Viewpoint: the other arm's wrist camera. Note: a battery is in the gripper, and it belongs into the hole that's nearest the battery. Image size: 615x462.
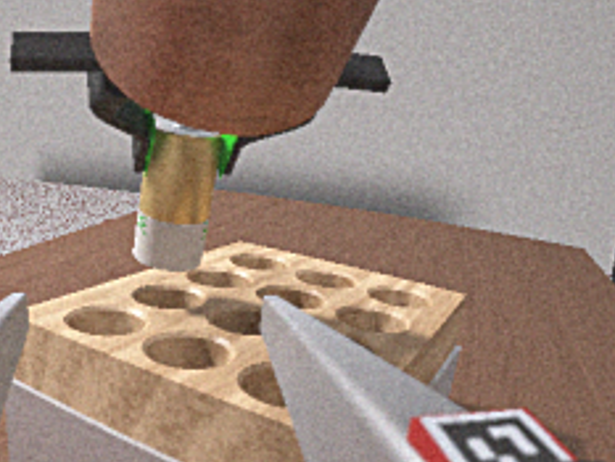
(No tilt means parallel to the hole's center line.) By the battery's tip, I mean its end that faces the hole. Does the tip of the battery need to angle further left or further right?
Further right
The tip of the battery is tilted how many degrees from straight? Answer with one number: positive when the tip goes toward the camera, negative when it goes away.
-9°
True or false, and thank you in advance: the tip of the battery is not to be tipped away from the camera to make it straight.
True
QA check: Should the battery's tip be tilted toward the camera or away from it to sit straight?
The tip should be tilted 9° toward the camera.
